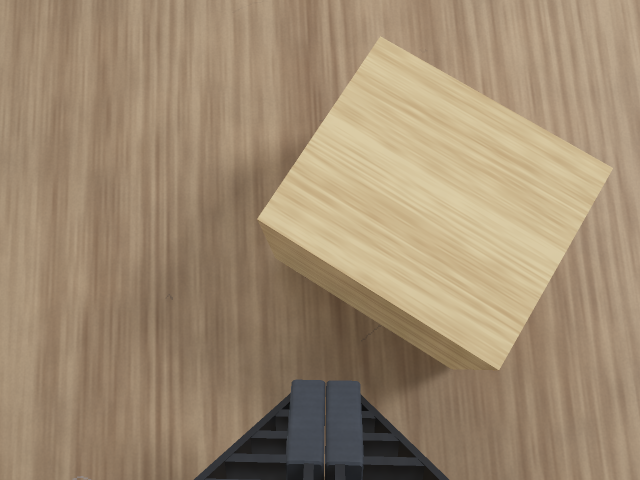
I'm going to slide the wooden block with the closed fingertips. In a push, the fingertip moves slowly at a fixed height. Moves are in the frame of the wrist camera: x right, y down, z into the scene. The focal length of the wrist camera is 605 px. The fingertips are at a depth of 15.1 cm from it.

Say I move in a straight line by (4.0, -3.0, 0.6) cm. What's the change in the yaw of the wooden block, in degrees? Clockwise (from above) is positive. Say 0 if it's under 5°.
-27
